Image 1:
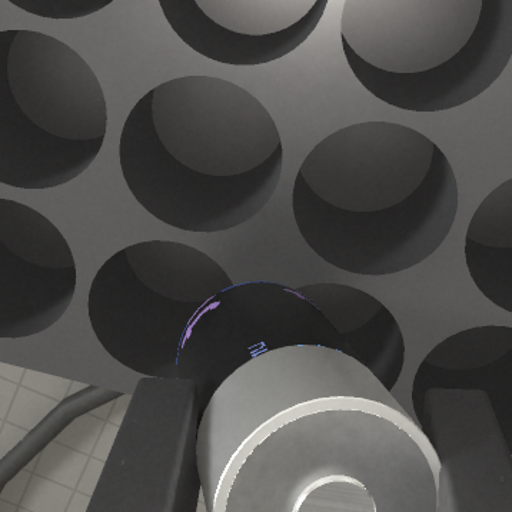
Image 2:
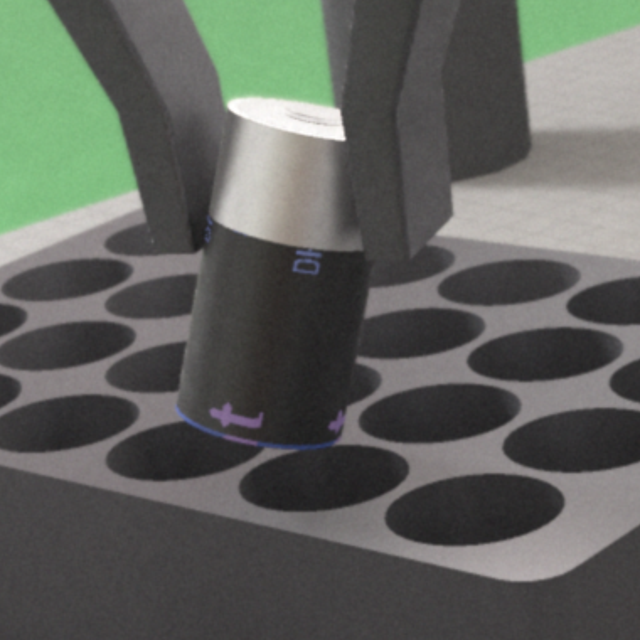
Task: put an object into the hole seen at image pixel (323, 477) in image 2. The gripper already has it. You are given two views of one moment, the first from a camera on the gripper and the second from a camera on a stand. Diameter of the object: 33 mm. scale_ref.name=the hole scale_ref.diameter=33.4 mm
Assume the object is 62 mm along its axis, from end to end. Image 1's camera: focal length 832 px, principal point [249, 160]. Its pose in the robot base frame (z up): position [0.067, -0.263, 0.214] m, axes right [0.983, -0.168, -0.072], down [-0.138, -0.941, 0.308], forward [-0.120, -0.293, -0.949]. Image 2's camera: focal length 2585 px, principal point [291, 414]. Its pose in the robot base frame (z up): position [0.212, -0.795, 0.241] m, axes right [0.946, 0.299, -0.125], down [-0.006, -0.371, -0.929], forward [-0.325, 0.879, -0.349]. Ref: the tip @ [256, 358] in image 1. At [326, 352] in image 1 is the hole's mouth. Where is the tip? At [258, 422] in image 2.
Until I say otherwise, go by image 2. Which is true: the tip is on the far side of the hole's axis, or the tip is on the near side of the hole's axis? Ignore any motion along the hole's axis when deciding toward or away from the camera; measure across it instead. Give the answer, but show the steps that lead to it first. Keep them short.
Image 2: tip at [258, 422], hole at [323, 477]
Image 1: tip at [256, 358], hole at [326, 352]
Let g be the gap along the axis, d the offset away from image 2's camera, and s the offset to the right in image 2
s ≈ -11.1 mm
In image 2 it looks 12.3 mm out along the axis: 0.93 g + 0.37 d = 12.3
In image 1 it looks 1.0 mm out along the axis: 0.51 g - 0.77 d - 0.39 s = 1.0
Solving: g = 9.1 mm, d = 10.4 mm
Answer: Far side
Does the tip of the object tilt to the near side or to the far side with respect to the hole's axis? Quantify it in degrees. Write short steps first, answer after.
If it were straight, the object would be seen about 70° from end-on
It's seen about 73° from end-on
Its back end leans 73 - 70 = 3° to the far side, so its tip points to the near side
Answer: 3° to the near side
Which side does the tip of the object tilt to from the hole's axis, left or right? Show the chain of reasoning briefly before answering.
Tip at [258, 422]
50 mm back along its center line: [303, 174]
If it were straight, that would be at [224, 177]
The difference has a component of 78.6 px right
At about 5.27 px/mm, that's 78.6 / 5.27 = 14.9 mm
Its back end leans asin(14.9 / 50) = 17° that way, so its tip points left
Answer: Left
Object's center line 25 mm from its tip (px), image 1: [280, 407]
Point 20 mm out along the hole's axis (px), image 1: [328, 406]
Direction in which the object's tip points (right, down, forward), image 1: [-0.16, -0.11, 0.98]
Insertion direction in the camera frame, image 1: [0.07, -0.31, 0.95]
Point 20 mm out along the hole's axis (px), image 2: [311, 380]
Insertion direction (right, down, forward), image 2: [0.13, 0.93, 0.35]
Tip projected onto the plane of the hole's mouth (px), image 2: [264, 465]
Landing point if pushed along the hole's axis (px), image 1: [258, 336]
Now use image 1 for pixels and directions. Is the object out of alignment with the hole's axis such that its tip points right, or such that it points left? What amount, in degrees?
13° left
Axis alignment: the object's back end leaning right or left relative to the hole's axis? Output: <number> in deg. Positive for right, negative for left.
13
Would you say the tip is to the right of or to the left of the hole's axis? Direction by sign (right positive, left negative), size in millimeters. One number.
-14.9
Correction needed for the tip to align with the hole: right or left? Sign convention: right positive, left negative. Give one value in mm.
14.9
